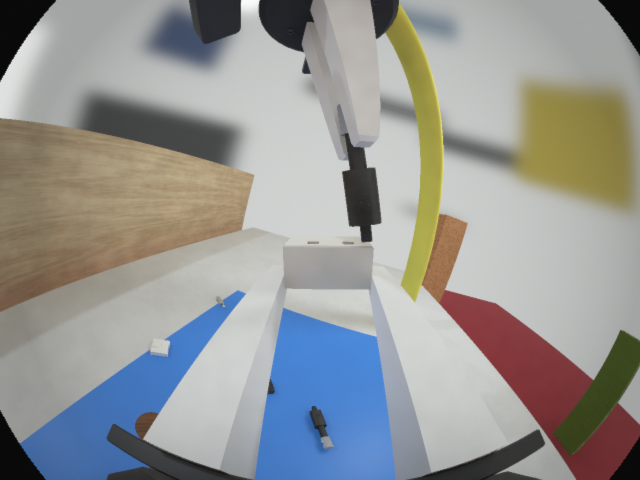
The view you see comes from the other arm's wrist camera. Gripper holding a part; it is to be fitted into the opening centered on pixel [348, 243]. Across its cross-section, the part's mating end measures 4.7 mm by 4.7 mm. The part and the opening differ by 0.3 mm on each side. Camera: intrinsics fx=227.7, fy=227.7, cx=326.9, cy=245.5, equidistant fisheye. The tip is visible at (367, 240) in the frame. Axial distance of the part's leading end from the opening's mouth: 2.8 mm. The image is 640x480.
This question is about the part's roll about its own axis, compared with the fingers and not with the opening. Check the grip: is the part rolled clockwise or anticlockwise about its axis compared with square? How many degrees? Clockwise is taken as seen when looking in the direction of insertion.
Unclear from this view: probably between 38 degrees clockwise and 4 degrees anticlockwise. A closer look or another angle would help.
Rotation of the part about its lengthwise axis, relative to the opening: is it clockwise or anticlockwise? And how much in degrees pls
Hard to tell from this view: somewhere between 23 degrees clockwise and 20 degrees anticlockwise. A closer look or another angle would help.
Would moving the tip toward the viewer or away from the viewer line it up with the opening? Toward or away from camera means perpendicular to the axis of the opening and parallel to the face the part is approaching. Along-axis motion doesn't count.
Away
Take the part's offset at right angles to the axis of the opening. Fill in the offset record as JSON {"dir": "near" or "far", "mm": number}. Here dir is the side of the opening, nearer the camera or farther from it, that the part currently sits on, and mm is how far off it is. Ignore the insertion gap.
{"dir": "near", "mm": 6.6}
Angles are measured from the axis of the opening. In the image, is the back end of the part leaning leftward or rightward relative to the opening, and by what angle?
Leftward, 8°
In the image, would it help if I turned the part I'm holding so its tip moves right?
No
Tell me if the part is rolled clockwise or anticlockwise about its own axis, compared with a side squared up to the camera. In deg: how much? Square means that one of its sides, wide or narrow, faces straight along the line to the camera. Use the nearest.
Hard to tell from this view: somewhere between 15 degrees clockwise and 27 degrees anticlockwise. A closer look or another angle would help.
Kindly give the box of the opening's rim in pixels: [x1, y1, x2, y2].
[342, 241, 354, 244]
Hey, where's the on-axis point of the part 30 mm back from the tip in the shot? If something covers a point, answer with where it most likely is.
(358, 169)
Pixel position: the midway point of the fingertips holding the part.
(357, 151)
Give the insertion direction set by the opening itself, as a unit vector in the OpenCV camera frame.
[-0.01, 0.97, 0.24]
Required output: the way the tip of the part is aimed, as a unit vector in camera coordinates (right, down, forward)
[0.14, 0.96, 0.23]
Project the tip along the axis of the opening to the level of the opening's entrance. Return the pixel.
(366, 247)
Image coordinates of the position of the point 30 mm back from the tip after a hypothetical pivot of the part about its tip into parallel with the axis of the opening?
(369, 169)
